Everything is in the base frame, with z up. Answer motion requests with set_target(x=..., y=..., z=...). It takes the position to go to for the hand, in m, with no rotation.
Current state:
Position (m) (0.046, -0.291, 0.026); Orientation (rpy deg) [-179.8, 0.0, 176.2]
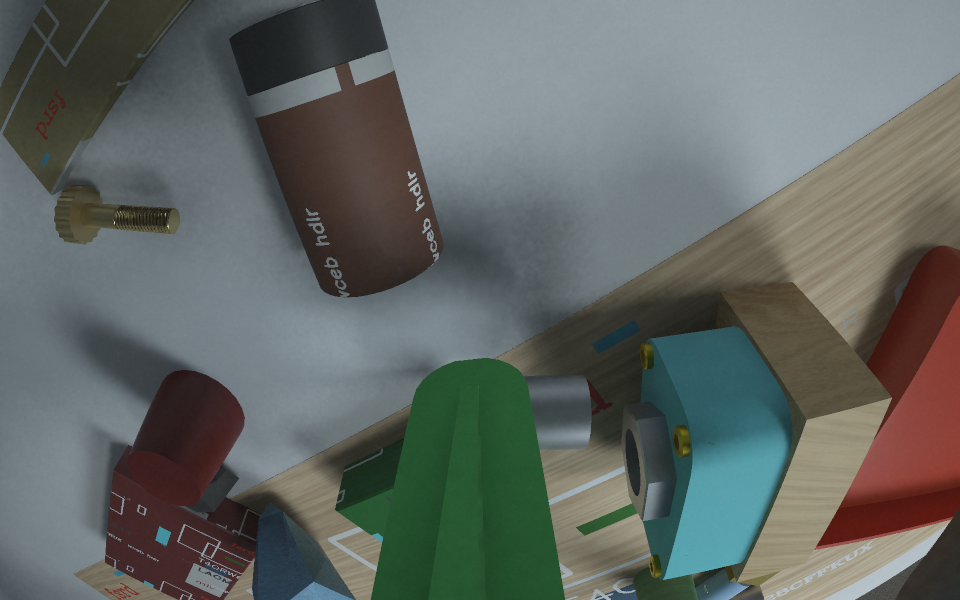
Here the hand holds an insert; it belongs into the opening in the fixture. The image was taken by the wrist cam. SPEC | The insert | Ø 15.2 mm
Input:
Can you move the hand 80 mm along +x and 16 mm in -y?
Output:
set_target(x=0.126, y=-0.307, z=0.026)
